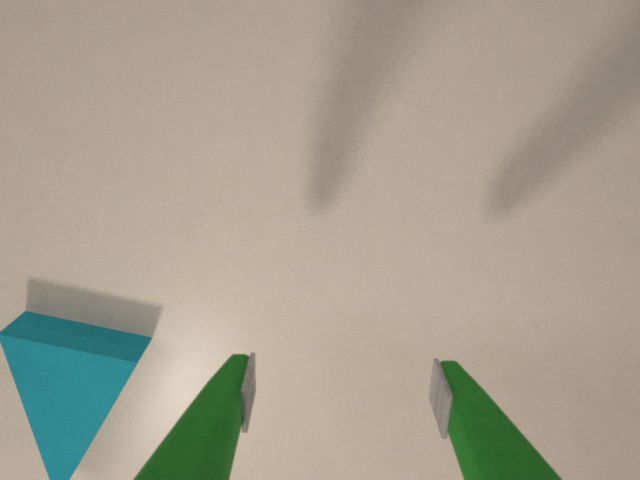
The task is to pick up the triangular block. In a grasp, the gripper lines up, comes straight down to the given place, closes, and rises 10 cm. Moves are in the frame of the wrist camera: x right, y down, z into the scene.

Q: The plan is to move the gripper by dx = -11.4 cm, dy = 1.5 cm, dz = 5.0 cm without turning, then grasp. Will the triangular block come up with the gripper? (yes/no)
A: yes

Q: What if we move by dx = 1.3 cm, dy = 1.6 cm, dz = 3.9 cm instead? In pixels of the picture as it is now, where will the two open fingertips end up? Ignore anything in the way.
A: (299, 384) and (440, 388)

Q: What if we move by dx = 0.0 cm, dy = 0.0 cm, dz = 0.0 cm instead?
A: (256, 371) and (431, 377)

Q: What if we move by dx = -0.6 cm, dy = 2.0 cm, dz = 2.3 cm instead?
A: (247, 407) and (400, 412)

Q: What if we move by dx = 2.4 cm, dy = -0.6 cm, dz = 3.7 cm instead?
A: (324, 332) and (467, 337)

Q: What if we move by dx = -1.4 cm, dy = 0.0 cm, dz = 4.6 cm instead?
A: (236, 343) and (372, 347)

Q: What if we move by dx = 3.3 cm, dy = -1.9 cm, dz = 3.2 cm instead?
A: (349, 302) and (495, 307)

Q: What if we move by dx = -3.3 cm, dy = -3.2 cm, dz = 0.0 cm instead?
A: (158, 278) and (333, 283)
